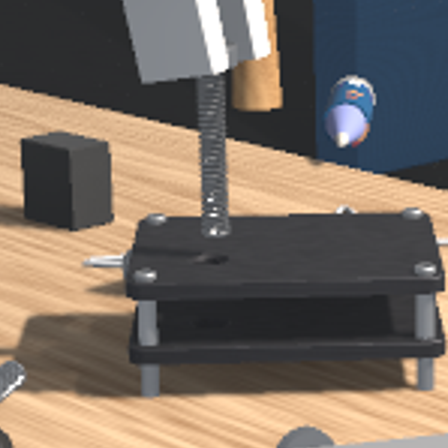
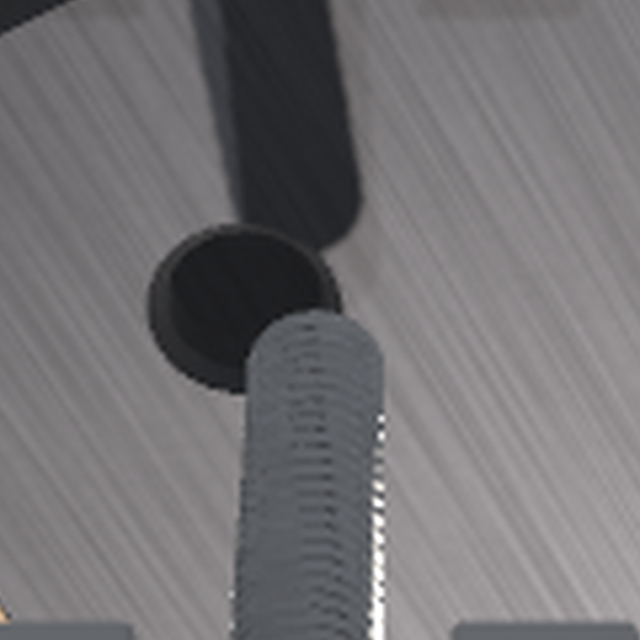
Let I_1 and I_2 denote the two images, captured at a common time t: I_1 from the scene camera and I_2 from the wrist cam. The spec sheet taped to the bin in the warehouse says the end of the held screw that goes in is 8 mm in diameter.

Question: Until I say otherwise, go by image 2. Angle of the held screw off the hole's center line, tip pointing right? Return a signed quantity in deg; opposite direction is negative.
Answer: 0
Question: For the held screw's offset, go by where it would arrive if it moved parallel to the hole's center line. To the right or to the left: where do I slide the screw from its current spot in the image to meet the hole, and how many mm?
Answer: To the left, 4.3 mm
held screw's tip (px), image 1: (215, 233)
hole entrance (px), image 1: (208, 259)
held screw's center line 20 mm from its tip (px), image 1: (213, 163)
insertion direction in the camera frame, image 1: [0.01, 0.95, 0.32]
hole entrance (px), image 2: (244, 309)
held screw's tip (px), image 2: (316, 366)
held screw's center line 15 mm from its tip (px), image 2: (310, 507)
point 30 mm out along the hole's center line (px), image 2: (224, 594)
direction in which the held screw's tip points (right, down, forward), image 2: [0.00, -0.58, 0.81]
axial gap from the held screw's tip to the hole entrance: 6.4 mm
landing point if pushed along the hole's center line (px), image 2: (319, 311)
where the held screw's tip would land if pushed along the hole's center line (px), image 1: (216, 255)
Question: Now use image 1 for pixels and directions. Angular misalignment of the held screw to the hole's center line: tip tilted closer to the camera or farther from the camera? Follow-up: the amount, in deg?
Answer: 0°
